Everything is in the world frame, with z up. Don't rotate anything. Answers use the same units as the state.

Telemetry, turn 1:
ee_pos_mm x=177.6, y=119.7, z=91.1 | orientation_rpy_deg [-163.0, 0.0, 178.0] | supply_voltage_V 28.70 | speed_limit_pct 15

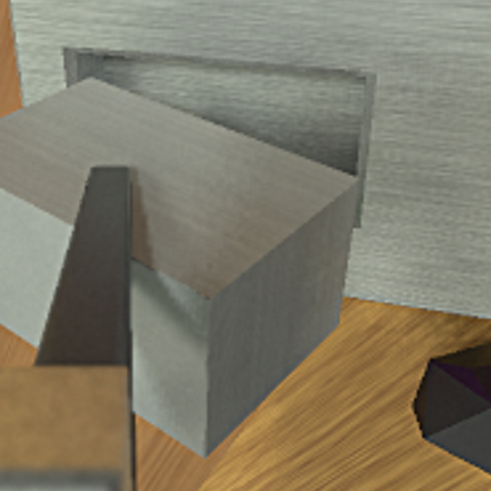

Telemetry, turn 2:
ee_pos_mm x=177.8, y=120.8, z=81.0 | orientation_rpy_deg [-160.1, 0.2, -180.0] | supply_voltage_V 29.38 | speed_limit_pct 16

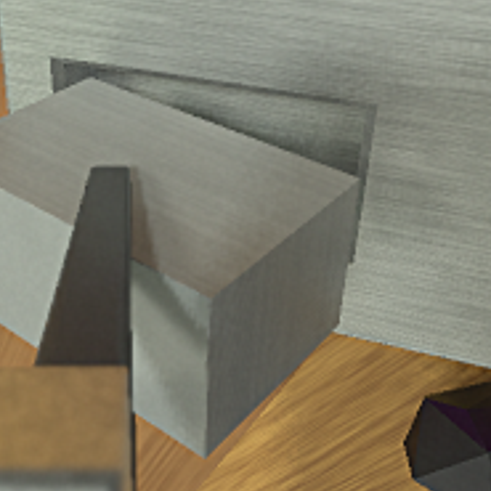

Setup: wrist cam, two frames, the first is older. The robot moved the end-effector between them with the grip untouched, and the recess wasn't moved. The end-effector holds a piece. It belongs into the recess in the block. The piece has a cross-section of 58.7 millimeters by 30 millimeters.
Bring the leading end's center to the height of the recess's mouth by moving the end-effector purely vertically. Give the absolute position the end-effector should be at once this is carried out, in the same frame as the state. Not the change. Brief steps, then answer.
Now at x=177.8, y=120.8, z=81.0
Move by x=0.0, y=0.0, z=-11.4
x: 177.8 + 0.0 = 177.8
y: 120.8 + 0.0 = 120.8
z: 81.0 - 11.4 = 69.6
Answer: x=177.8, y=120.8, z=69.6

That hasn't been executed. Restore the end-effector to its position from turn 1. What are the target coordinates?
x=177.6, y=119.7, z=91.1
